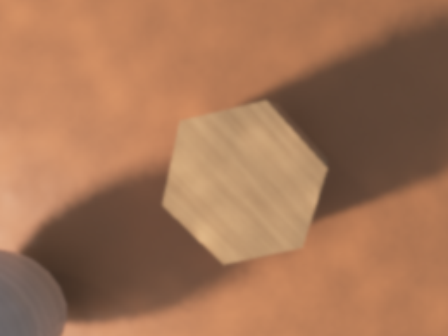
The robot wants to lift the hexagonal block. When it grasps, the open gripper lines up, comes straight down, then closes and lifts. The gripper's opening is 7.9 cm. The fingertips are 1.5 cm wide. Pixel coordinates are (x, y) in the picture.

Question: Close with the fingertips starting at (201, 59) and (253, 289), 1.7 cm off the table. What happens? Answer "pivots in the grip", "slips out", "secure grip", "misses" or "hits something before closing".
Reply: secure grip
